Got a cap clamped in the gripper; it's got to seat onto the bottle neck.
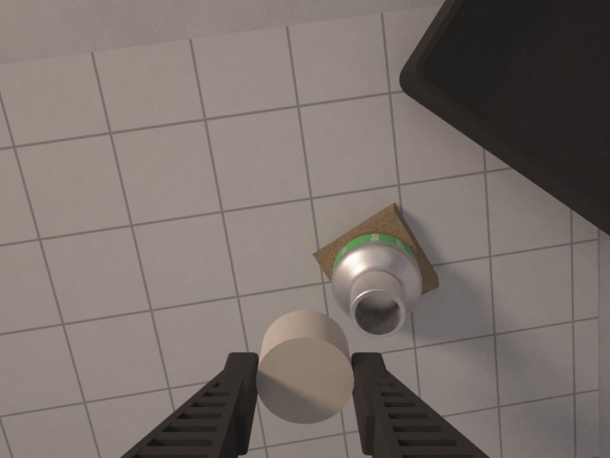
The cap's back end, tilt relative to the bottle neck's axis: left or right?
right
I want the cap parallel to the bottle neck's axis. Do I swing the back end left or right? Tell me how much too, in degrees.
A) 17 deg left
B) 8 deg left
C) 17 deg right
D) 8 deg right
B
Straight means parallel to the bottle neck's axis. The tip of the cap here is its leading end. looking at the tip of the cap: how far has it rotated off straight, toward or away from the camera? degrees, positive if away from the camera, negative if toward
+4°
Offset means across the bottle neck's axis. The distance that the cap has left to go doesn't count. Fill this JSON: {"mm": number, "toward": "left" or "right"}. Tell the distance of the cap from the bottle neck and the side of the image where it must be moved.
{"mm": 22, "toward": "right"}
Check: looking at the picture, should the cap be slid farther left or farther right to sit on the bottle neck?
Farther right
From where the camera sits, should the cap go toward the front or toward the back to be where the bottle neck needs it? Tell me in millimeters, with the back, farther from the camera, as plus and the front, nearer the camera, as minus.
-1 mm
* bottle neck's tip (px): [377, 314]
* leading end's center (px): [305, 349]
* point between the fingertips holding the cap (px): [304, 369]
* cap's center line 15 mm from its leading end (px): [305, 379]
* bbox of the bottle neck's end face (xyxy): [350, 289, 406, 339]
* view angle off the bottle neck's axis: 29 deg
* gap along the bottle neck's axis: 23 mm
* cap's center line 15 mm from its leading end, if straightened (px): [297, 382]
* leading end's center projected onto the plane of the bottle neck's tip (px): [313, 310]
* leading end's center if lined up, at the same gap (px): [380, 355]
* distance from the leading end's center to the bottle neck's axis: 22 mm
